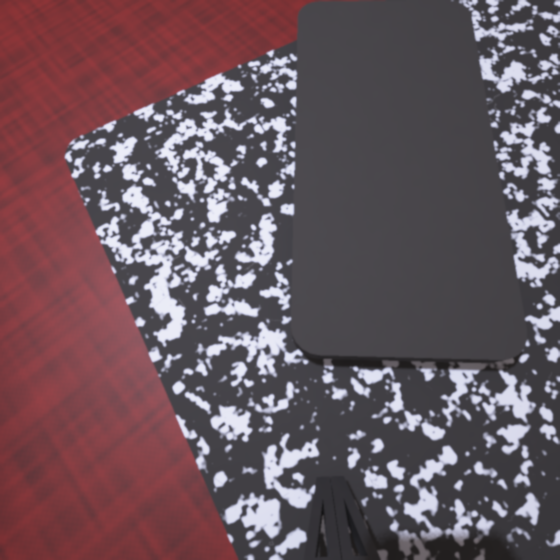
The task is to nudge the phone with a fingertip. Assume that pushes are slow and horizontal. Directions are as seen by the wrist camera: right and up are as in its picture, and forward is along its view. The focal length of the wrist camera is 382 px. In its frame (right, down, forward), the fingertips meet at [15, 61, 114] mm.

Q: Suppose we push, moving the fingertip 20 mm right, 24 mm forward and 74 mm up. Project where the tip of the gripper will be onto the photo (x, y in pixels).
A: [376, 243]

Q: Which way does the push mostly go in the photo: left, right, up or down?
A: up

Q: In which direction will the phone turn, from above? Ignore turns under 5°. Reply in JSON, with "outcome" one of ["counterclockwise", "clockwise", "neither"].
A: {"outcome": "neither"}
